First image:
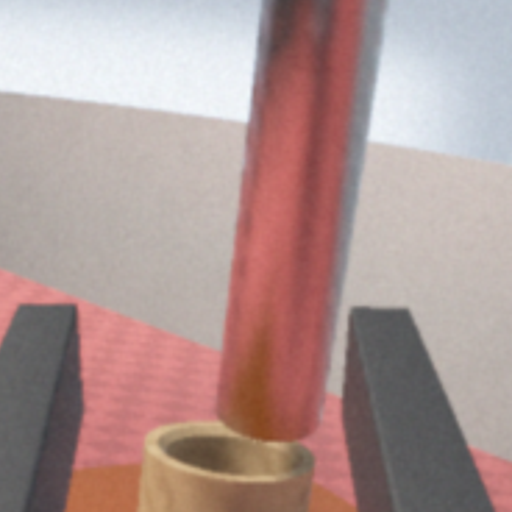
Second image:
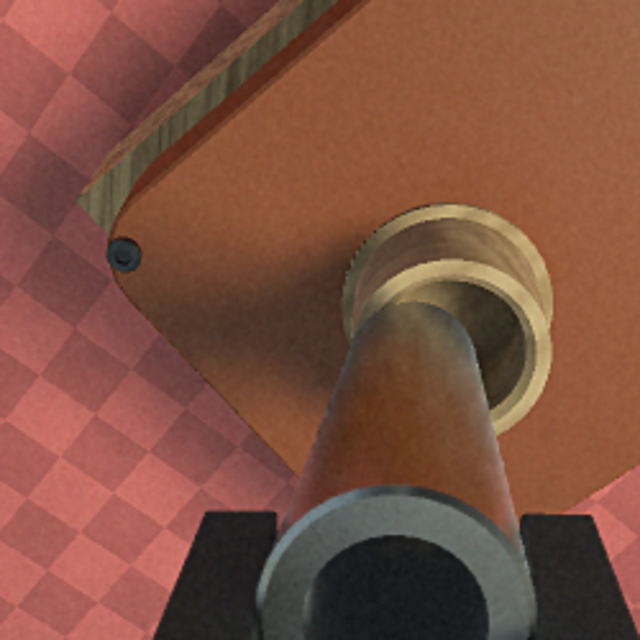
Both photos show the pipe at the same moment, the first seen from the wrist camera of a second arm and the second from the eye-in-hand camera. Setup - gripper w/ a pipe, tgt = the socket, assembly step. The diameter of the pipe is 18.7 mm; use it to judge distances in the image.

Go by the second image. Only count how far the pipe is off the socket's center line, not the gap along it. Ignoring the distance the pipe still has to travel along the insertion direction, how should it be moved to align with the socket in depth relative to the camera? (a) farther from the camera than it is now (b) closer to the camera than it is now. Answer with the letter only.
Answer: a

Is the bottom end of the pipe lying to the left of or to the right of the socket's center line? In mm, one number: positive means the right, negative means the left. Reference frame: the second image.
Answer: -5.8

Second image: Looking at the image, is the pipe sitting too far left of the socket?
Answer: Yes

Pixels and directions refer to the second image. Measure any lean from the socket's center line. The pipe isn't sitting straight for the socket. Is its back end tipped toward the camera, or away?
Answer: Toward

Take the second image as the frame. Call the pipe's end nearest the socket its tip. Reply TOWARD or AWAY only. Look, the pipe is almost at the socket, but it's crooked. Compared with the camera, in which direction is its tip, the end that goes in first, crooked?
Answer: AWAY
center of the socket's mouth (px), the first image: [230, 449]
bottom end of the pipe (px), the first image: [268, 412]
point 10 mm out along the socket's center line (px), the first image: [237, 396]
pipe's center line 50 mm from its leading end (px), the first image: [306, 137]
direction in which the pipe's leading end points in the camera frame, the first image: [-0.10, 0.85, 0.51]
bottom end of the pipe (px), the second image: [412, 366]
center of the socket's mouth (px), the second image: [450, 357]
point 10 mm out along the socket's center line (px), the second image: [452, 386]
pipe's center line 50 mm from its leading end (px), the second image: [407, 441]
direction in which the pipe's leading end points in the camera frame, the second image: [0.01, -0.33, 0.94]
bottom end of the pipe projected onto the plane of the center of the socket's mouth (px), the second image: [411, 342]
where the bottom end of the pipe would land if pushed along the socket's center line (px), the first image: [262, 458]
